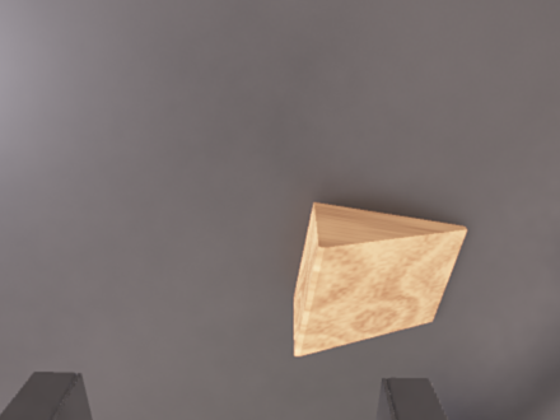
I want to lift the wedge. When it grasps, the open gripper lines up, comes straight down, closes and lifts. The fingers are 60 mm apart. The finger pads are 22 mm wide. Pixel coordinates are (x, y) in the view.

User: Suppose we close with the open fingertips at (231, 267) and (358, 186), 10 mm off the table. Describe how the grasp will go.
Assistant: It slips out as the fingers close.
